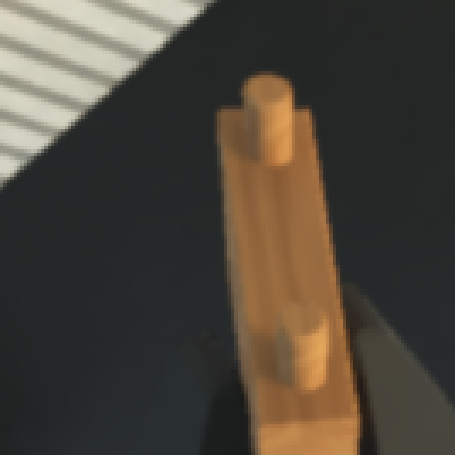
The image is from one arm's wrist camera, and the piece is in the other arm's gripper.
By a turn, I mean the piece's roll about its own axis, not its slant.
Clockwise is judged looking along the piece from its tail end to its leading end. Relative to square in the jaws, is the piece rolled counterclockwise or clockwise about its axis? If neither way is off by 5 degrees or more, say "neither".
counterclockwise

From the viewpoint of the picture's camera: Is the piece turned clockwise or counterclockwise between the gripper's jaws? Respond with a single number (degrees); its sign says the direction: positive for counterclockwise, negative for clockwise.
-19.5
